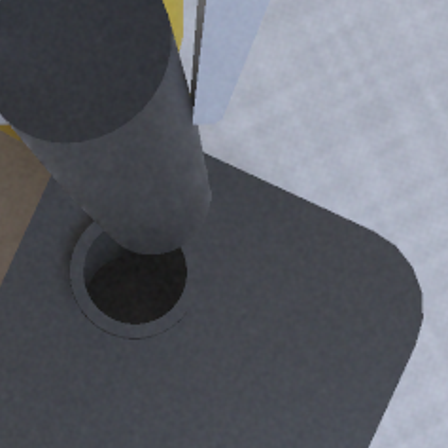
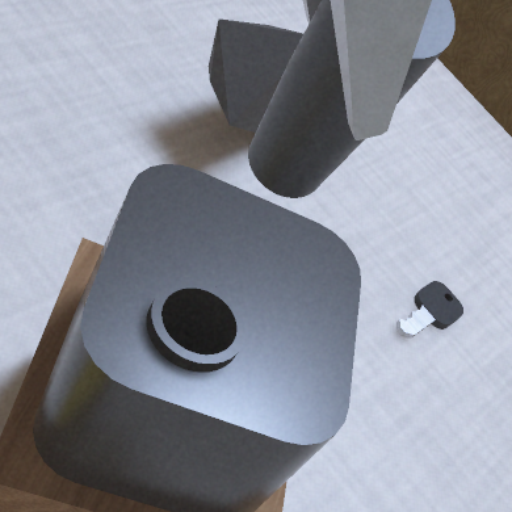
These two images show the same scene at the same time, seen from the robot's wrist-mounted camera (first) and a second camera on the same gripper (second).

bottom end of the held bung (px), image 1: (154, 199)
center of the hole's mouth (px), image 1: (135, 272)
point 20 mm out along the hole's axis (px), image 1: (139, 251)
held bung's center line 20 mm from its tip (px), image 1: (116, 127)
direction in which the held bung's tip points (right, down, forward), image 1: [0.21, 0.13, 0.97]
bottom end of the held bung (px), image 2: (286, 162)
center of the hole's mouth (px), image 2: (200, 320)
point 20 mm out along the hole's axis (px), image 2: (240, 257)
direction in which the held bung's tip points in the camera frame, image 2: [-0.40, 0.36, 0.84]
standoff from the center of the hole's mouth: 43 mm
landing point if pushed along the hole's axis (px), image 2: (189, 317)
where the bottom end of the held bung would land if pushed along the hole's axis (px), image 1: (140, 257)

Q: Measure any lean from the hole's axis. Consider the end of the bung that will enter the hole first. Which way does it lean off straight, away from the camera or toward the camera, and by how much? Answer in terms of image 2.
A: Away from the camera, 14°

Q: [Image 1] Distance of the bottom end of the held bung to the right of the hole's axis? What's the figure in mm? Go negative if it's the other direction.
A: 1
